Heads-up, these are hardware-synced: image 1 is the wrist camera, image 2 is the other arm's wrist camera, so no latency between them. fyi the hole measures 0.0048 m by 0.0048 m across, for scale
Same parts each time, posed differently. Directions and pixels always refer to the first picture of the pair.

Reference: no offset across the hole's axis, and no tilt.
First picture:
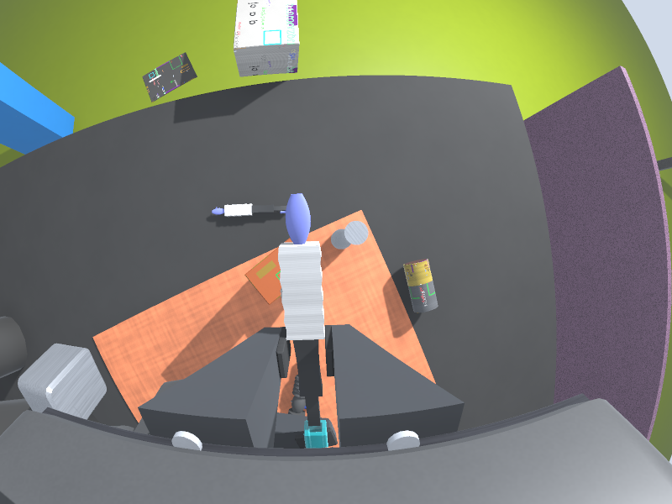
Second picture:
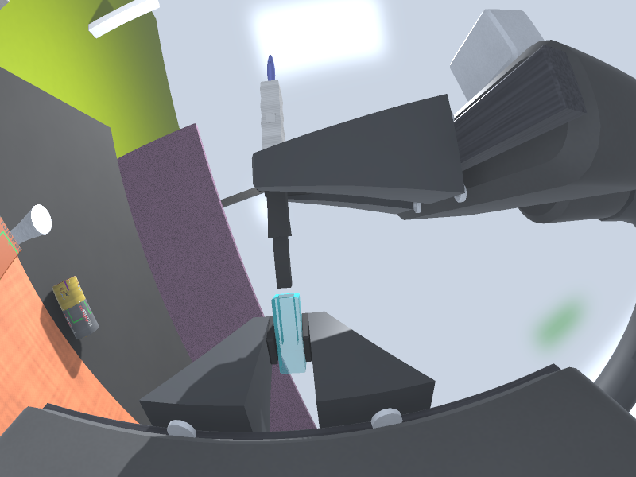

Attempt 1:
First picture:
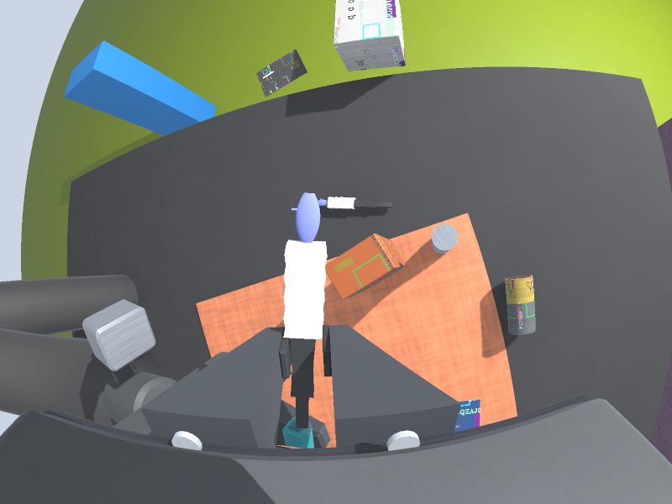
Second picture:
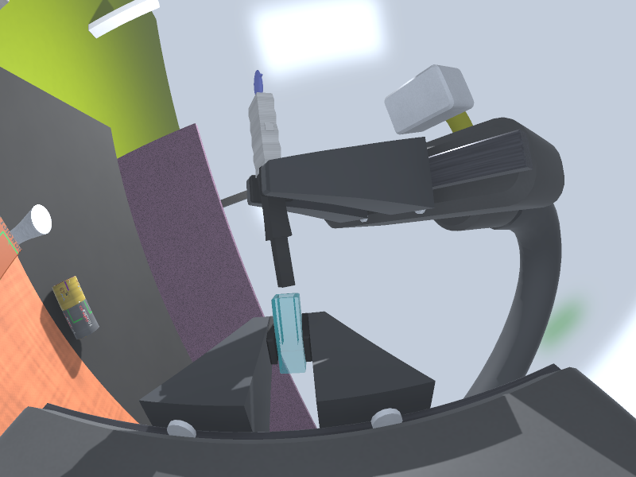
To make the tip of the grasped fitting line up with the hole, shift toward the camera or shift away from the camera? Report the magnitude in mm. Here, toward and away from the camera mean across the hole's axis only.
away, 2 mm
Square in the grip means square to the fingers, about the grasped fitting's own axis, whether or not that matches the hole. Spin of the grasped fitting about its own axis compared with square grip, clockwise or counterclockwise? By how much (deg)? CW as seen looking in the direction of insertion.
0°
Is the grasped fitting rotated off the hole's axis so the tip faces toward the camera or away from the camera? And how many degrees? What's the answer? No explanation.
toward, 2°
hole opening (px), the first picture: [296, 426]

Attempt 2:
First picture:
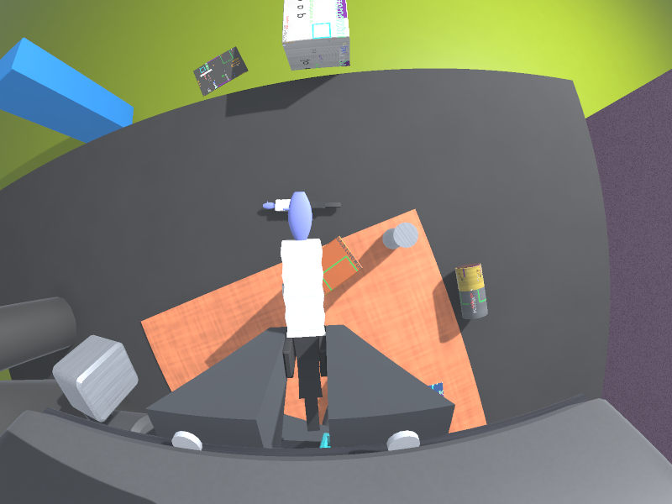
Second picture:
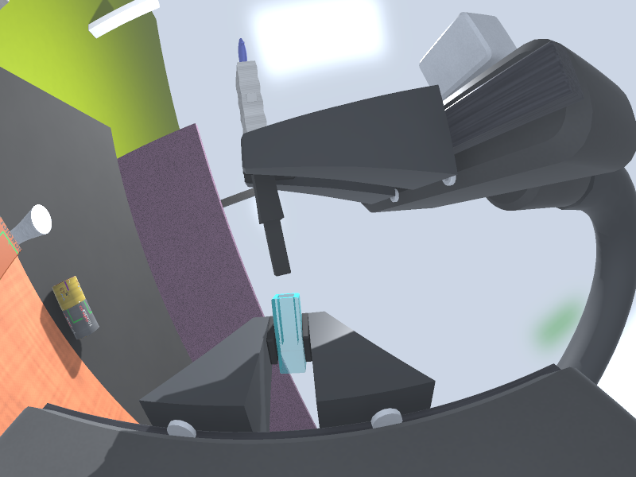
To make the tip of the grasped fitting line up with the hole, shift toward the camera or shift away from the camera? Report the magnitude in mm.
toward, 1 mm
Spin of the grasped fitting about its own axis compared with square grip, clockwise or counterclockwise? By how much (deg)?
counterclockwise, 5°
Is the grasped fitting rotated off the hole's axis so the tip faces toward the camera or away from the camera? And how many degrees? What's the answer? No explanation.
toward, 7°
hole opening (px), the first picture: [332, 441]

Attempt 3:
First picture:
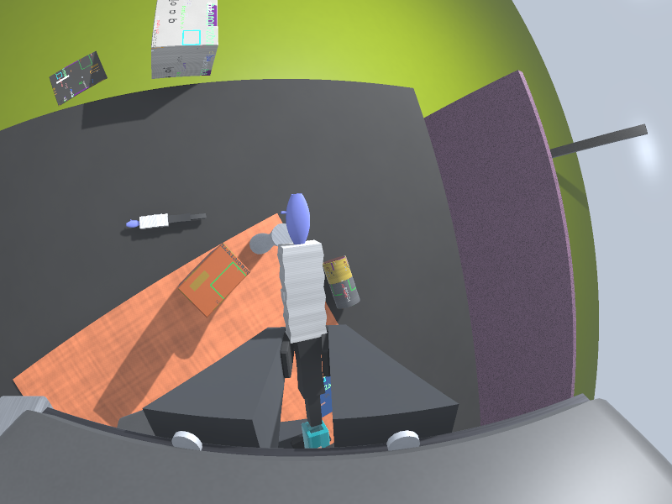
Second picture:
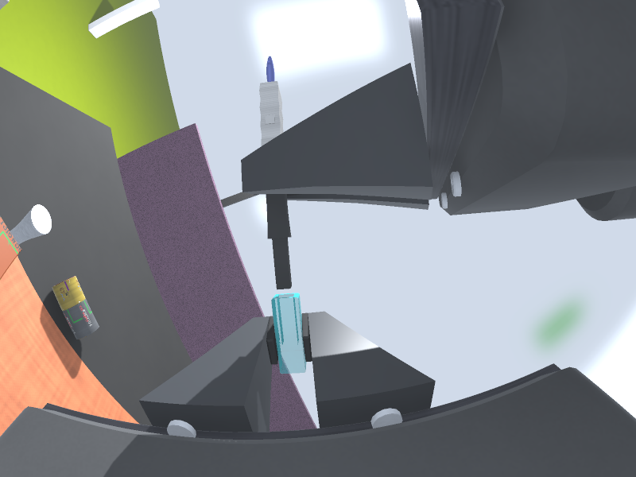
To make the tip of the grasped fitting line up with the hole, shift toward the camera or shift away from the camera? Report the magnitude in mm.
0 mm
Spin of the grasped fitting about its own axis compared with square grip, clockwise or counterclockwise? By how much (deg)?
counterclockwise, 21°
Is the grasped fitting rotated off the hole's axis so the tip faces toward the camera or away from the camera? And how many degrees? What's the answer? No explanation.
0°
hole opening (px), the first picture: [314, 427]

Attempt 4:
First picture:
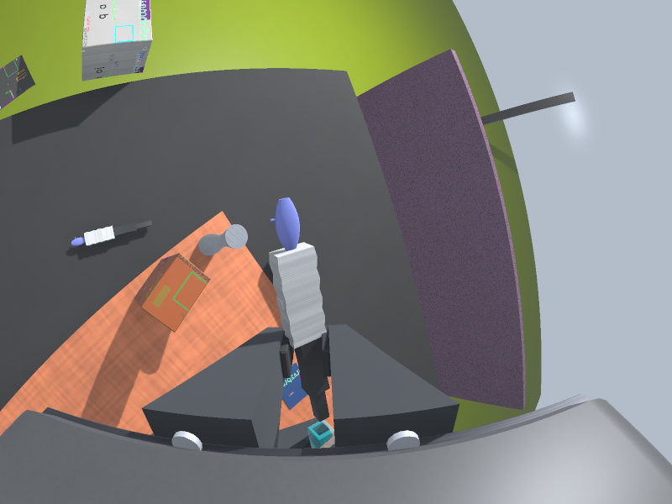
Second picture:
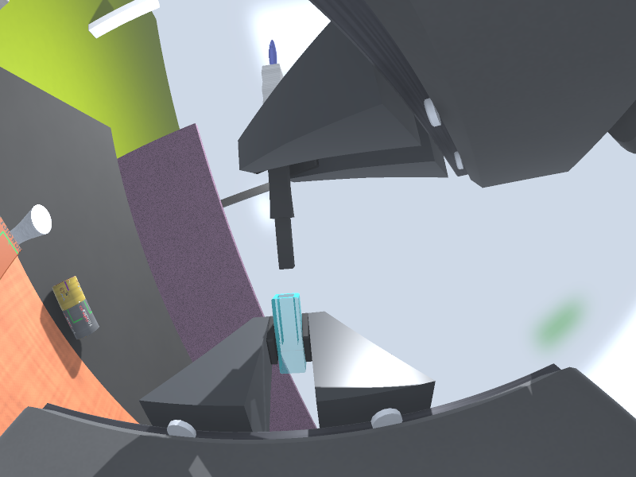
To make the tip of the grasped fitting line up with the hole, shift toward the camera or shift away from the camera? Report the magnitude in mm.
away, 1 mm
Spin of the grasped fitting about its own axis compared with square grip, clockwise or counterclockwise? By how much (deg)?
counterclockwise, 32°
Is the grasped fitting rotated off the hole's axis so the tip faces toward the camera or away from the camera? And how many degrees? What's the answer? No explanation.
away, 1°
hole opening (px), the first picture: [320, 428]
